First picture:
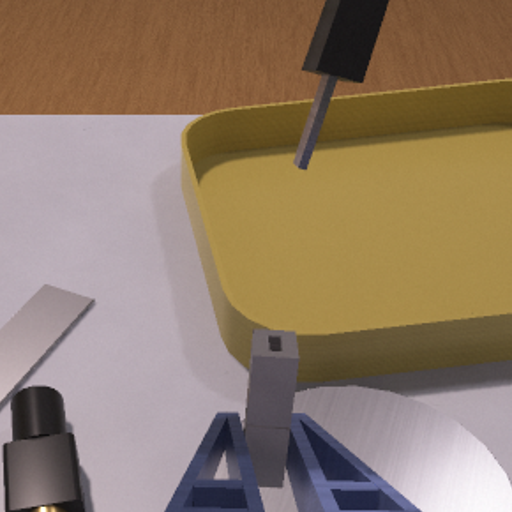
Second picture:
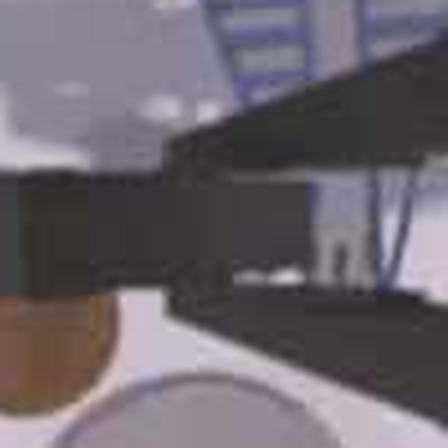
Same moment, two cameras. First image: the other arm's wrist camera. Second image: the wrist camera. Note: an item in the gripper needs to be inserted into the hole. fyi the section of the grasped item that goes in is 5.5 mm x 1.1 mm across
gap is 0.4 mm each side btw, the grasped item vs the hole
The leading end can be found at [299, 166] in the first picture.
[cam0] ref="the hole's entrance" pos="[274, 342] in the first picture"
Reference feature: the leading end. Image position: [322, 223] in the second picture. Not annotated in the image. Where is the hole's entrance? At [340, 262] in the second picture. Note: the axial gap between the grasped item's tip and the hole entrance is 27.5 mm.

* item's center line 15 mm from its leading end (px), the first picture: [341, 40]
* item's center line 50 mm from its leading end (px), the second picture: [172, 229]
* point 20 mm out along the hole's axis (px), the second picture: [327, 263]
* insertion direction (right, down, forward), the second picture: [0.29, 0.02, 0.96]
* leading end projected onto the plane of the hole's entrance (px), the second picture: [340, 227]
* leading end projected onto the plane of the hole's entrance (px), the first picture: [278, 357]
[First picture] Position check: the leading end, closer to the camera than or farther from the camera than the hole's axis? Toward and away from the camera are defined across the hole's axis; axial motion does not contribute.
closer
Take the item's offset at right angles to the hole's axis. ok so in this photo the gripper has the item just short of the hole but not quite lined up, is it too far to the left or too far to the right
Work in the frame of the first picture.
too far to the right
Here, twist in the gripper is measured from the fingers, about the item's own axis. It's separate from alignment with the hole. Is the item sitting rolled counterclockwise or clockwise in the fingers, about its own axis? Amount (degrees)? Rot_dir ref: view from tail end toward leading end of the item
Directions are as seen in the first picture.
0°
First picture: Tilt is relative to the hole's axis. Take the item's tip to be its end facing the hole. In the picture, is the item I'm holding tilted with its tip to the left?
Yes
